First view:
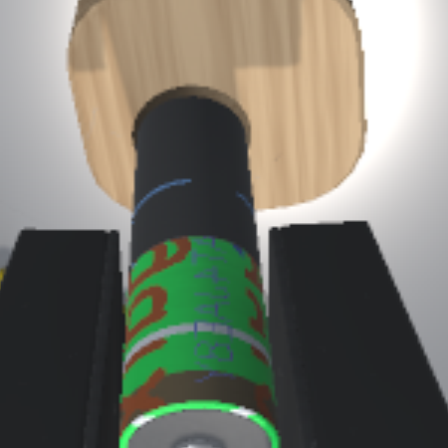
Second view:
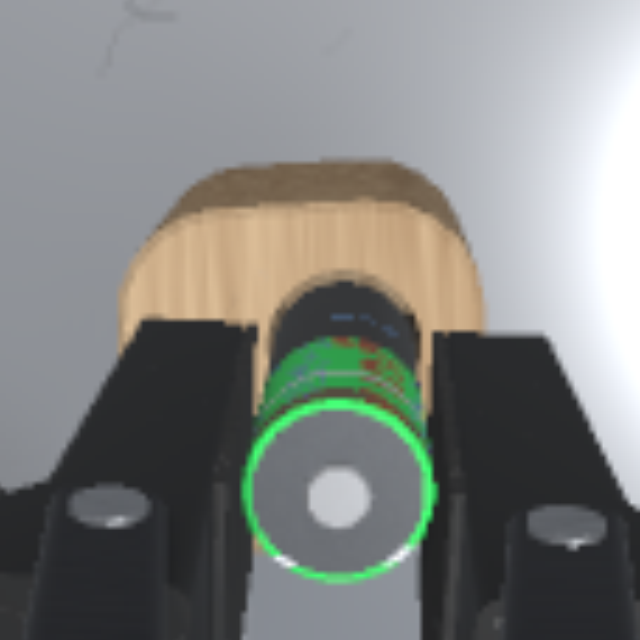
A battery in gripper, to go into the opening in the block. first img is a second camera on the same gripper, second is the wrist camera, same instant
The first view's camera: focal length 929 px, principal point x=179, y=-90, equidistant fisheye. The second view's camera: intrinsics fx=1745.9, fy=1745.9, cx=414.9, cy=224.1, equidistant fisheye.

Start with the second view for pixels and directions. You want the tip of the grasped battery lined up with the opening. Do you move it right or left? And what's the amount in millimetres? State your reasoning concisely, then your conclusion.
Tip at x=344, y=349, opening at x=344, y=346
Gap along the axis ≈ 1.1 mm
Pushed straight in, it lands at x=344, y=347
Its miss has a component of 0.2 px right
Scale that way ≈ 9.76 px/mm
Offset = 0.2 / 9.76 = 0.0 mm
Final answer: 0.0 mm

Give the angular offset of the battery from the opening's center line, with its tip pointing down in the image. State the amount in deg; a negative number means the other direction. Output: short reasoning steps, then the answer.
Tip at x=344, y=349
50 mm back along its center line: x=338, y=493
If it were straight, that would be at x=338, y=496
The difference has a component of 2.9 px up in the image
At about 12.85 px/mm, that's 2.9 / 12.85 = 0.2 mm
Its rear end leans asin(0.2 / 50) = 0° that way
Final answer: 0

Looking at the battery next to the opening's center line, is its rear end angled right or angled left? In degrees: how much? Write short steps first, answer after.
Tip at x=344, y=349
50 mm back along its center line: x=338, y=493
If it were straight, that would be at x=338, y=496
The difference has a component of 0.5 px left
At about 13.52 px/mm, that's 0.5 / 13.52 = 0.0 mm
Its rear end leans asin(0.0 / 50) = 0° that way
Final answer: 0°
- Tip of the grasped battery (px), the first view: x=191, y=140
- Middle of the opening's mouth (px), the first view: x=191, y=136
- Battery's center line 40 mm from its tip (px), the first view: x=197, y=371
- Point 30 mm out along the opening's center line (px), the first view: x=195, y=293
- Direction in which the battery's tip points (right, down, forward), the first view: [0.00, -0.35, 0.93]
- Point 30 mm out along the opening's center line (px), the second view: x=341, y=421
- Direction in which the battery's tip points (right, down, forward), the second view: [-0.03, -0.14, 0.99]
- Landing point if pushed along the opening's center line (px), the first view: x=191, y=135
